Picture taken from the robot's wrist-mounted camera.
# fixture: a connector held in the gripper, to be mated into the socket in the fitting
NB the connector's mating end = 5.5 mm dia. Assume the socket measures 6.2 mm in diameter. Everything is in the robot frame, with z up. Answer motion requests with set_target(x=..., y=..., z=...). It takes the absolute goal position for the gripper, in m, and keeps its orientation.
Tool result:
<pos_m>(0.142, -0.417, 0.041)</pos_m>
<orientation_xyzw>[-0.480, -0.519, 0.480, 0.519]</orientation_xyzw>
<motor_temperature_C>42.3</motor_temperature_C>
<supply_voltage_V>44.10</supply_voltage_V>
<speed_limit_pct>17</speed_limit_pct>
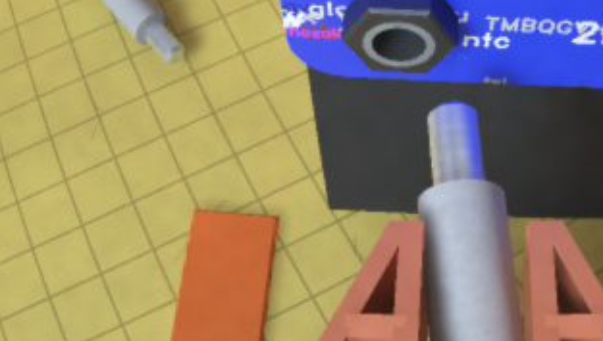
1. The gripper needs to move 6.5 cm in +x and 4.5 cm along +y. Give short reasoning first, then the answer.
Now at (0.142, -0.417, 0.041)
Move by (0.065, 0.045, 0.000)
x: 0.142 + 0.065 = 0.207
y: -0.417 + 0.045 = -0.372
z: 0.041 + 0.000 = 0.041
So: set_target(x=0.207, y=-0.372, z=0.041)
